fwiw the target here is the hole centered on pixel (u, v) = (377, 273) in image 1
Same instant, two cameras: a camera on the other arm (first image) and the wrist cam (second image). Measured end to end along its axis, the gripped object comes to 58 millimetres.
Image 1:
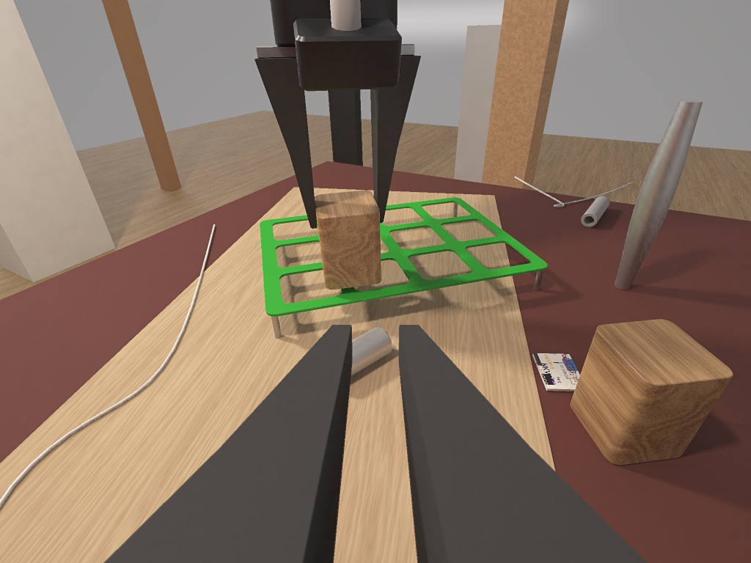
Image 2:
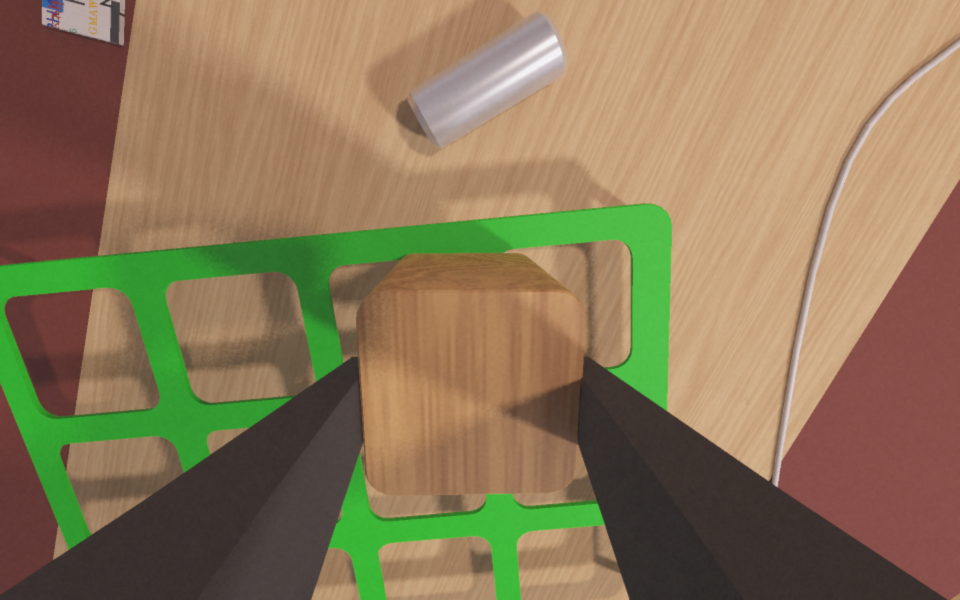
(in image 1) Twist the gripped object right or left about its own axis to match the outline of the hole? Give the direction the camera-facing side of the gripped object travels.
Right
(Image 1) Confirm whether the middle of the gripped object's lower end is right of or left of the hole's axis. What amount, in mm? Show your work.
Leading end at (351, 272), hole at (377, 273)
Gap along the axis ≈ 6.2 mm
Pushed straight in, it lands at (351, 278)
Its miss has a component of 25.7 px left
Scale that way ≈ 1.25 px/mm
Offset = 25.7 / 1.25 = 20.6 mm
Final answer: 20.6 mm left
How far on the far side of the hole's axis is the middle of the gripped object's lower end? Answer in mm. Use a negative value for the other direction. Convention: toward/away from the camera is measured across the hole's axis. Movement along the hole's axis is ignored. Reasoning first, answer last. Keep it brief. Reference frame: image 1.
Image 1: leading end at (351, 272), hole at (377, 273)
Image 2: leading end at (466, 320), hole at (402, 326)
Let g be the gap along the axis, d the offset away from image 1's camera, and s the offset to the right in image 1
s ≈ -20.6 mm
In image 1 it looks 1.4 mm out along the axis: 0.86 g + 0.51 d + 0.02 s = 1.4
In image 2 it looks -9.8 mm out along the axis: 0.34 g + 0.9 d + 0.28 s = -9.8
Solving: g = 6.1 mm, d = -6.8 mm
Final answer: -6.8
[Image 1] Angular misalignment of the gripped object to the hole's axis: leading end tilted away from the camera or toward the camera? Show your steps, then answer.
If it were straight, the gripped object would be seen about 59° from end-on
It's seen about 57° from end-on
Its back end leans 59 - 57 = 2° toward the camera, so its leading end points away from the camera
Final answer: Away
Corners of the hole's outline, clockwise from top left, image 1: (344, 264), (394, 256), (412, 283), (356, 292)
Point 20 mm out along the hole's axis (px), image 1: (376, 251)
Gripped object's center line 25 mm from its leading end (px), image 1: (348, 244)
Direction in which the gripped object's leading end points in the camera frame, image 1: [0.03, 0.83, 0.56]
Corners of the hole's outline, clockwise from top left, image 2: (323, 267), (462, 254), (474, 381), (347, 393)
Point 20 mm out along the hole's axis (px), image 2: (392, 347)
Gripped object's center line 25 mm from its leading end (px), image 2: (467, 345)
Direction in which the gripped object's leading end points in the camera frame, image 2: [-0.03, -0.24, 0.97]
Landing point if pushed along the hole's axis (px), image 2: (466, 314)
